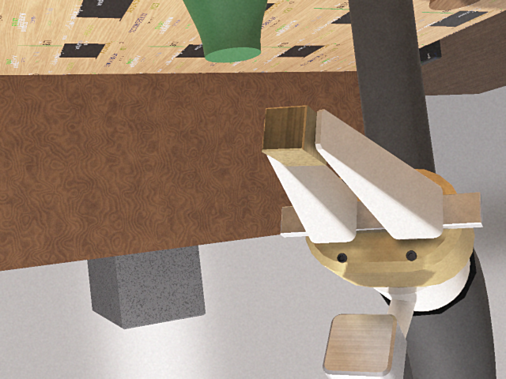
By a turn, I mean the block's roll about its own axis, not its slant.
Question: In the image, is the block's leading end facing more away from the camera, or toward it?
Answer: toward
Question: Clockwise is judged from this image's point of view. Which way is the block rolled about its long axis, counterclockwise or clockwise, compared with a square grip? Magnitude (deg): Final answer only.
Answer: clockwise, 5 deg
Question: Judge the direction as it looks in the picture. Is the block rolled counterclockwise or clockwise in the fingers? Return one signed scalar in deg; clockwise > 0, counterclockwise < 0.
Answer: 5
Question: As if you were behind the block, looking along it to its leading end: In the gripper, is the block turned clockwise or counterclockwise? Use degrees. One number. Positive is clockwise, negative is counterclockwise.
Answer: -5
